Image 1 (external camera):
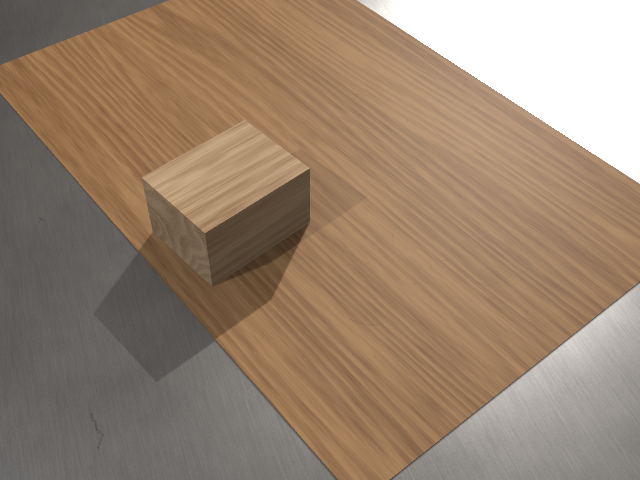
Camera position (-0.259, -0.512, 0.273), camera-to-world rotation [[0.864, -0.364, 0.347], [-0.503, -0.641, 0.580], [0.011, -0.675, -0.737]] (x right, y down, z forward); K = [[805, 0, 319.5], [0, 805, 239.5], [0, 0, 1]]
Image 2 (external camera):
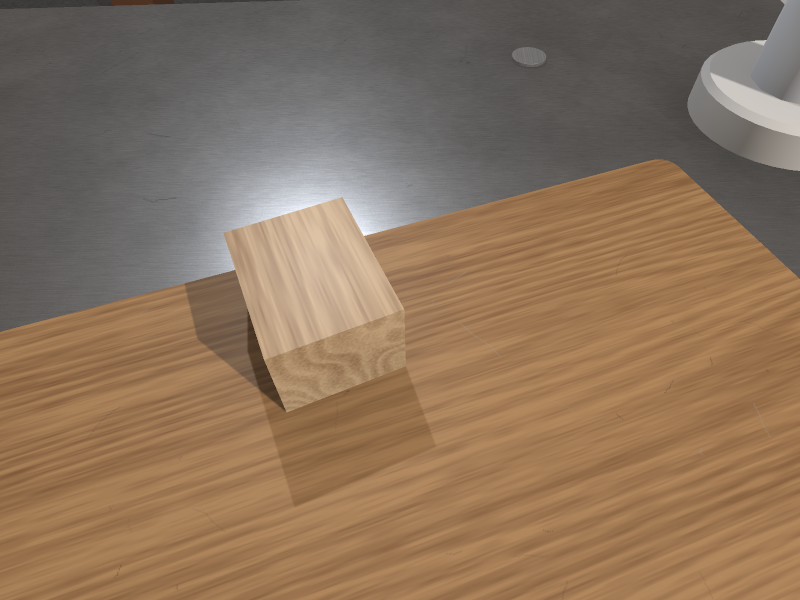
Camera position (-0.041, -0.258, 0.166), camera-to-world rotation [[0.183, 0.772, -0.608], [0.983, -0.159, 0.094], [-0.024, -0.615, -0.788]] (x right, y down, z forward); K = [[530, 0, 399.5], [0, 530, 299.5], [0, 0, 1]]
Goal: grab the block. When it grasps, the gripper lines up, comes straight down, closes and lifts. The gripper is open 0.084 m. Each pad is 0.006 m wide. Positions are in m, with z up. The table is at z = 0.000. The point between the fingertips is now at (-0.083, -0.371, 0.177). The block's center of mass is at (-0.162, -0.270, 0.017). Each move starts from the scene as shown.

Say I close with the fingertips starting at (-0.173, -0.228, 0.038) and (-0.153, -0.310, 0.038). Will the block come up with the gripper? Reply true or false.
false

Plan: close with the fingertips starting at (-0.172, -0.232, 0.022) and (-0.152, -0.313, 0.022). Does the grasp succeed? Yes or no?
Yes

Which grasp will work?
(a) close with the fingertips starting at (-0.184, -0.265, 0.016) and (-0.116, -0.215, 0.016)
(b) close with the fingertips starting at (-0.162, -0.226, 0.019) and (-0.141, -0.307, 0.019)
(b)

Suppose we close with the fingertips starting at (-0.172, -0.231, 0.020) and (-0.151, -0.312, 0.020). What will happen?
It's held firmly, and lifts cleanly.

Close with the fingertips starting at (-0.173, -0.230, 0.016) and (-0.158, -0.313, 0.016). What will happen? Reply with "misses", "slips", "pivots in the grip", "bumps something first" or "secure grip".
secure grip

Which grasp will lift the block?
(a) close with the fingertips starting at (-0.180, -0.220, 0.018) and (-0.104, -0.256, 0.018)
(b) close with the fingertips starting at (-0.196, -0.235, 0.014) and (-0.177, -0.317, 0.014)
(b)

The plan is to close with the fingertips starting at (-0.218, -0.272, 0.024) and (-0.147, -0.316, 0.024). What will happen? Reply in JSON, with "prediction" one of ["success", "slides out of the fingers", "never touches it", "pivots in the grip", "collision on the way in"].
{"prediction": "slides out of the fingers"}

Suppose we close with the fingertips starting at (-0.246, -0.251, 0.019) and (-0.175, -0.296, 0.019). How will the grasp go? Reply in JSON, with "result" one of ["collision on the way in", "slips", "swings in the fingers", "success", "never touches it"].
{"result": "collision on the way in"}

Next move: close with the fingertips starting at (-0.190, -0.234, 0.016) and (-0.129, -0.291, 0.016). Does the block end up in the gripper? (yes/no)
yes
